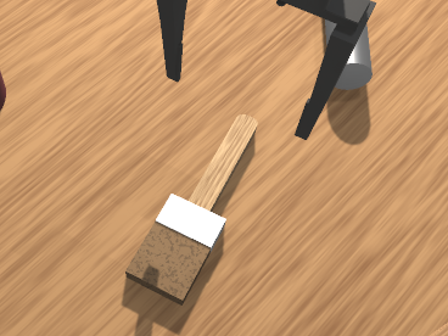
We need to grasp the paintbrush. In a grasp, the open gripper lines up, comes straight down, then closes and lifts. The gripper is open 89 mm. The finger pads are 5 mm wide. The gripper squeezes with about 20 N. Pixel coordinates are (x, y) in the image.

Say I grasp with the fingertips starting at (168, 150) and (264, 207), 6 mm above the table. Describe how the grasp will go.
It's held firmly, and lifts cleanly.
